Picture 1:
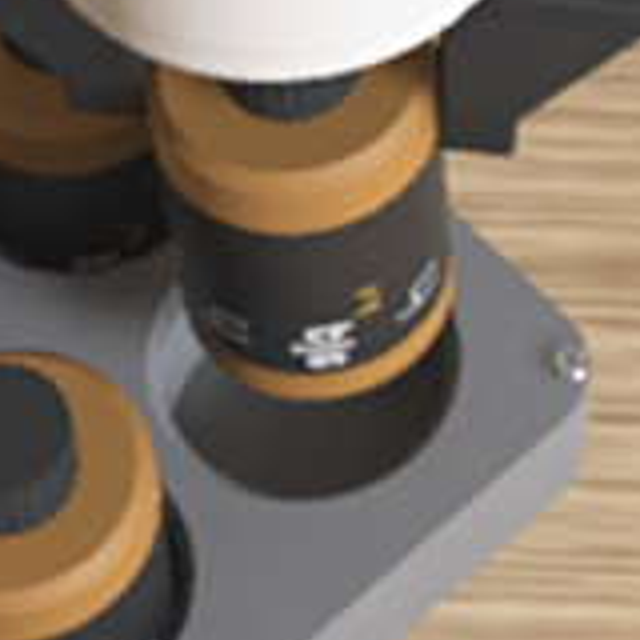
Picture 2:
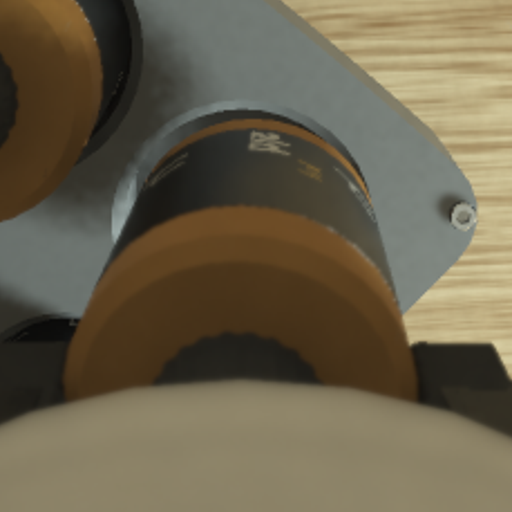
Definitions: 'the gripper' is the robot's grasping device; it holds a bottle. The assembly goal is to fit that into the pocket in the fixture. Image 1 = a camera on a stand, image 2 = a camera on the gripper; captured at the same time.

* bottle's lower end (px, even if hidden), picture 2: (254, 234)
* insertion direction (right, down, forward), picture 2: [0.00, -0.51, 0.86]
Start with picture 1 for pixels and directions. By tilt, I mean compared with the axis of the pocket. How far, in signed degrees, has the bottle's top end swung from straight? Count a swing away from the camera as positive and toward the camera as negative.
+2°
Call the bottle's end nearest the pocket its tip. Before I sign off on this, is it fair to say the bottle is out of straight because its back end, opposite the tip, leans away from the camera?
Yes
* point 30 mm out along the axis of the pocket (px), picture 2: (242, 305)
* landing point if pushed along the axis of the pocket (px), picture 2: (253, 205)
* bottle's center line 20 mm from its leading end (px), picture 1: (308, 209)
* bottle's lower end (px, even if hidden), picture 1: (318, 287)
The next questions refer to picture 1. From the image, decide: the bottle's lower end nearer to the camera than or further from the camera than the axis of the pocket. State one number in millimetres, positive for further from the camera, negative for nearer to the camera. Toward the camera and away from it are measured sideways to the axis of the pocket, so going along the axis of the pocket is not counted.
3.6
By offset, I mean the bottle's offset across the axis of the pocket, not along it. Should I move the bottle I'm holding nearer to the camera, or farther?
I should move it nearer.
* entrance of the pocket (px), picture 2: (242, 228)
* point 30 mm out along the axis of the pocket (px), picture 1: (296, 250)
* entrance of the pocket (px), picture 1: (304, 358)
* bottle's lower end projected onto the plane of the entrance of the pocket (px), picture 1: (321, 334)
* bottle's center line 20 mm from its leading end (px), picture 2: (249, 284)
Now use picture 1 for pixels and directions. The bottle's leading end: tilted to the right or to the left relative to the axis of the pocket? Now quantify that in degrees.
2° right
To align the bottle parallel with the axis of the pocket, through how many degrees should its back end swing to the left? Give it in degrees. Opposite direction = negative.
-2
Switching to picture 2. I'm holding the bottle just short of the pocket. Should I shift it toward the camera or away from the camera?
I should shift it away from the camera.
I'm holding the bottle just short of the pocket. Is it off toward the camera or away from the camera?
It's off toward the camera.
